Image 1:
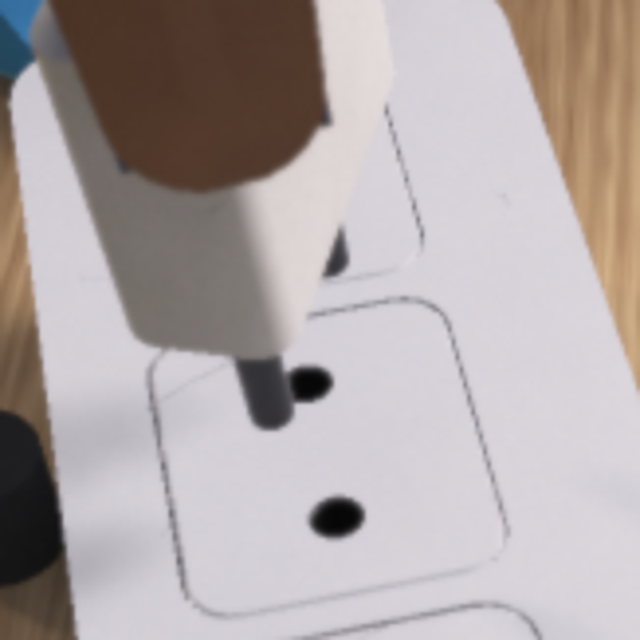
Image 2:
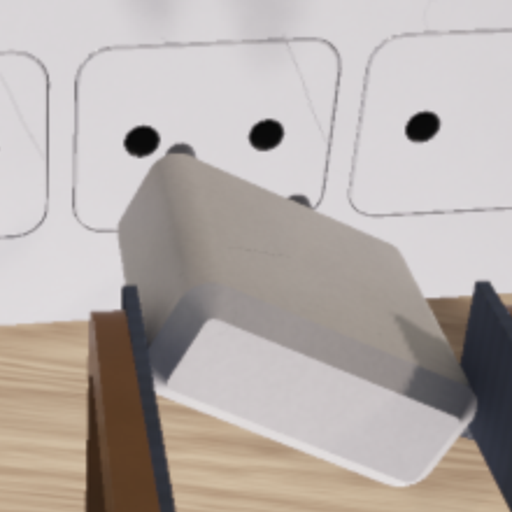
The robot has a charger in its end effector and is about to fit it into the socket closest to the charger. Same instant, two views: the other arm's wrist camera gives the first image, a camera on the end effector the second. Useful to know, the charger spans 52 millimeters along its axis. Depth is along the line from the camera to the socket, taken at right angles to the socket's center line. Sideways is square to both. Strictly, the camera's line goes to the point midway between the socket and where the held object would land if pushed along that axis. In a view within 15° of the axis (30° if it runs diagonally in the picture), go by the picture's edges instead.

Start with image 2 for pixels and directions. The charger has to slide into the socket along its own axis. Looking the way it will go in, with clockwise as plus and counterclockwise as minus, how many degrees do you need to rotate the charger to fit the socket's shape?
-26°
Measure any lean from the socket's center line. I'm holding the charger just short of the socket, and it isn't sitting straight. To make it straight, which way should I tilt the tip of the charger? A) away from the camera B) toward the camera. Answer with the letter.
B
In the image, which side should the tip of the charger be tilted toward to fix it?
Left
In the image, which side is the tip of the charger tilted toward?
Right
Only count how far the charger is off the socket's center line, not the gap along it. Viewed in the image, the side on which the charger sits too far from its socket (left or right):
Right
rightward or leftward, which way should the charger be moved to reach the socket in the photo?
leftward
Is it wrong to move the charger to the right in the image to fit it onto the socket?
Yes
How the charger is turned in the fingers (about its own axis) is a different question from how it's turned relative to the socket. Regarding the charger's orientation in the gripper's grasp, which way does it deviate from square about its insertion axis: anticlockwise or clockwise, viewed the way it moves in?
Clockwise
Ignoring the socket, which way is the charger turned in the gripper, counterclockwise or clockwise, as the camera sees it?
It's turned clockwise in the gripper.
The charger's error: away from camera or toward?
Away from the camera.
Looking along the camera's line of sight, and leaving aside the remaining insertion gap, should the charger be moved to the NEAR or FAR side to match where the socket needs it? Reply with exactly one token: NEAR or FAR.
NEAR
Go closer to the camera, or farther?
Closer.
